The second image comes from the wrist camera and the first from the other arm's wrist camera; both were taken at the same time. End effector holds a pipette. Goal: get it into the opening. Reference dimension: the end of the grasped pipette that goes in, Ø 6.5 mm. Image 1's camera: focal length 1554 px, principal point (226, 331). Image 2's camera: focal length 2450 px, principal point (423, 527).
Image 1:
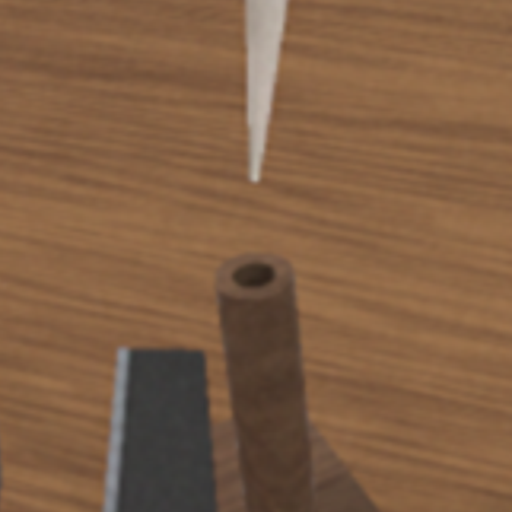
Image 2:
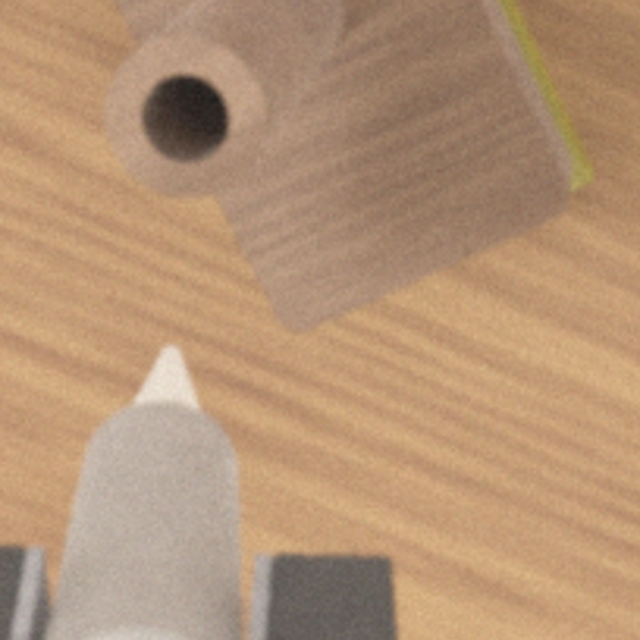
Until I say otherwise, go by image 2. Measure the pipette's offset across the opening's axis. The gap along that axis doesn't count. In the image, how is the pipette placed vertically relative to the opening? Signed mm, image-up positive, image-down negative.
-12.3 mm

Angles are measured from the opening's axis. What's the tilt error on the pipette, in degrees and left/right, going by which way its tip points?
9° left

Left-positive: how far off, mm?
-2.8 mm

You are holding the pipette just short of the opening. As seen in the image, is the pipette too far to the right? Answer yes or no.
Yes

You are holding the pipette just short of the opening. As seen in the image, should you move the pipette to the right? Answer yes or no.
No

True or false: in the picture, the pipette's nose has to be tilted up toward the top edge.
True
